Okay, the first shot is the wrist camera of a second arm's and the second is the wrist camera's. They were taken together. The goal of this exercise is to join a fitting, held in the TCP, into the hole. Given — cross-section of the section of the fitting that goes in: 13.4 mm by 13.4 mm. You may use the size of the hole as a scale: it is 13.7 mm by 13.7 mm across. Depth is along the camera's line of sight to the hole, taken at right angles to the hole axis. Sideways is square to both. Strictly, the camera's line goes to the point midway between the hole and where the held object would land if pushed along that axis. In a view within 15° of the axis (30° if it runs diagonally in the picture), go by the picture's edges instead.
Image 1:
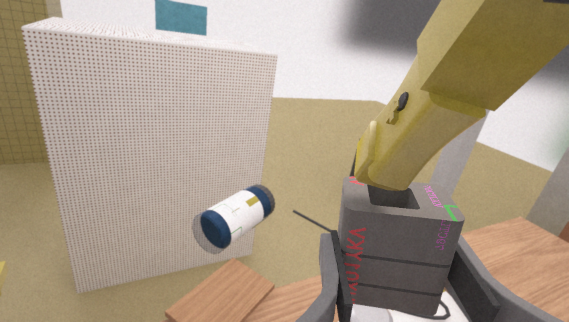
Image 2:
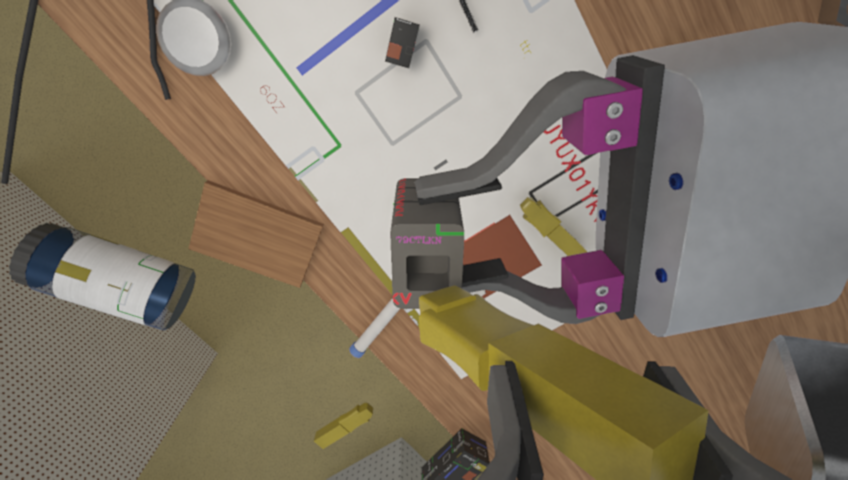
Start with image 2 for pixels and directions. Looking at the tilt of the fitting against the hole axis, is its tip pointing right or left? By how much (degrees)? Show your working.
Tip at (433, 306)
50 mm back along its center line: (558, 386)
If it were straight, that would be at (438, 460)
The difference has a component of 123.1 px right
At about 4.74 px/mm, that's 123.1 / 4.74 = 26.0 mm
Its rear end leans asin(26.0 / 50) = 31° that way, so its tip points left
Final answer: Left, 31°
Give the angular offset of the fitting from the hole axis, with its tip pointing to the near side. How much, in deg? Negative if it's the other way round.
-15
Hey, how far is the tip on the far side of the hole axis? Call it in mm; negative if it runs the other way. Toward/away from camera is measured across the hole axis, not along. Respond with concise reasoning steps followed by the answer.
Image 2: tip at (433, 306), hole at (427, 273)
Image 1: tip at (373, 171), hole at (391, 195)
Let g be the gap along the axis, d the offset away from image 2's camera, and s the offset to the right in image 2
s ≈ 1.5 mm
In image 2 it looks 10.2 mm out along the axis: 0.58 g + 0.82 d - 0.01 s = 10.2
In image 1 it looks 5.8 mm out along the axis: 0.89 g - 0.12 d - 0.44 s = 5.8
Solving: g = 8.2 mm, d = 6.7 mm
Final answer: 6.7
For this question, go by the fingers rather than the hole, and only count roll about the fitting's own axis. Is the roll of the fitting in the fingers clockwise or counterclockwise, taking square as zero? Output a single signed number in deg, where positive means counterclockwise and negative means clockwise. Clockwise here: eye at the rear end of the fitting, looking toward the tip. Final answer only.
5
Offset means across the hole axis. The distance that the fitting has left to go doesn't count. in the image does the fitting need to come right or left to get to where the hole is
left
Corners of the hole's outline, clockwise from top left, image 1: (366, 183), (410, 187), (421, 210), (370, 204)
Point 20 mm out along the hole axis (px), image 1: (403, 132)
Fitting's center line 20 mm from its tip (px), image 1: (408, 127)
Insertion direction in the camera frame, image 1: [-0.02, 0.92, 0.38]
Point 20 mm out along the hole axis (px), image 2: (428, 315)
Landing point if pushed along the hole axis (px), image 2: (433, 290)
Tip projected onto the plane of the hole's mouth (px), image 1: (369, 196)
